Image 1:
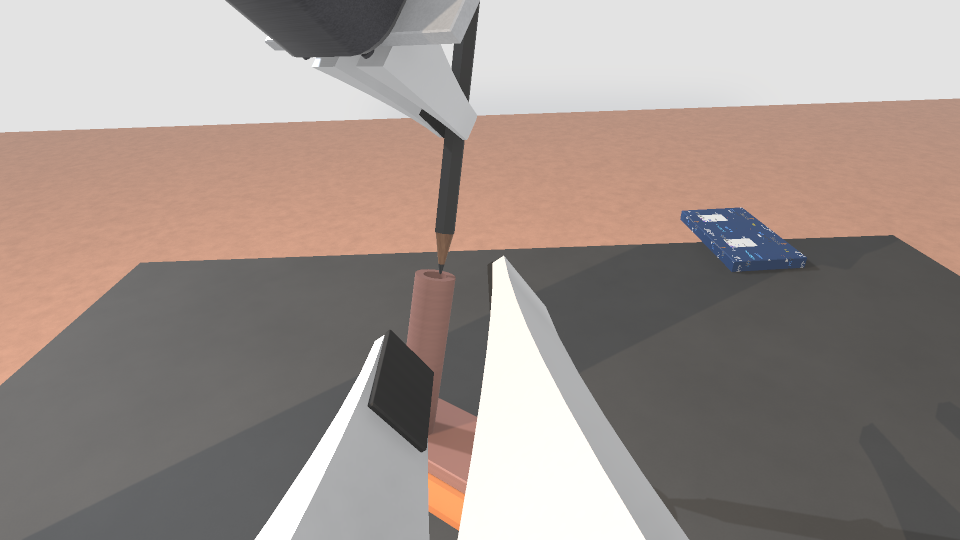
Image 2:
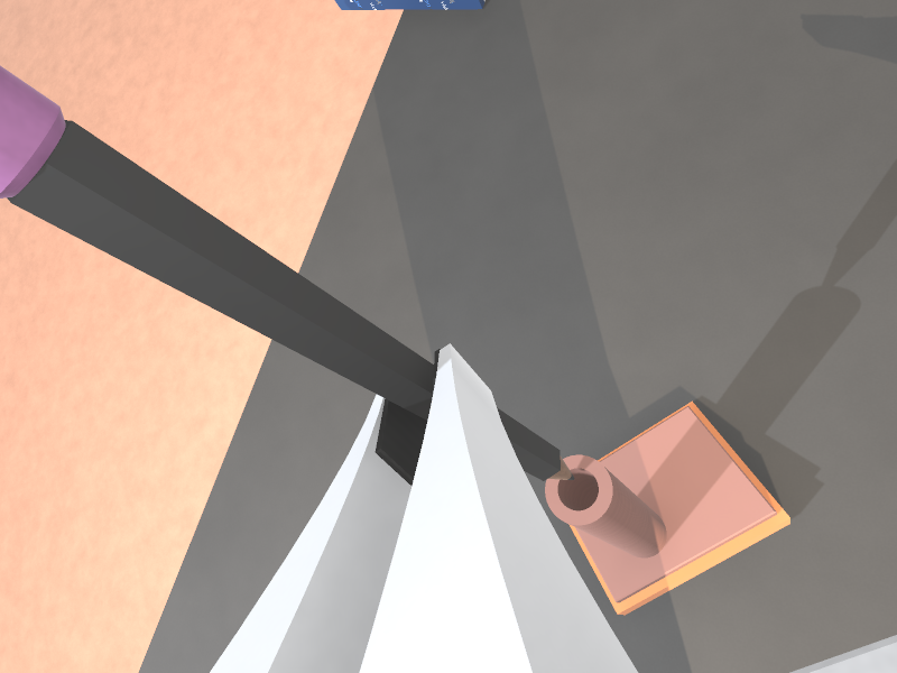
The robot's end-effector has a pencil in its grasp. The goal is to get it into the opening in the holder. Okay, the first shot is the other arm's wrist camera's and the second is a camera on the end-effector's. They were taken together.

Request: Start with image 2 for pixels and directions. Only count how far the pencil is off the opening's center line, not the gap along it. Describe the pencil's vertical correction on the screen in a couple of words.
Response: Move it down

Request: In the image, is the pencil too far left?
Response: Yes

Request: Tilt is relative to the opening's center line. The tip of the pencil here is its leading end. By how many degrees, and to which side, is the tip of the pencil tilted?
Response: 3° to the right

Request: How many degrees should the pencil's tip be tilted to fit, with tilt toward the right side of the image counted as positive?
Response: -3°
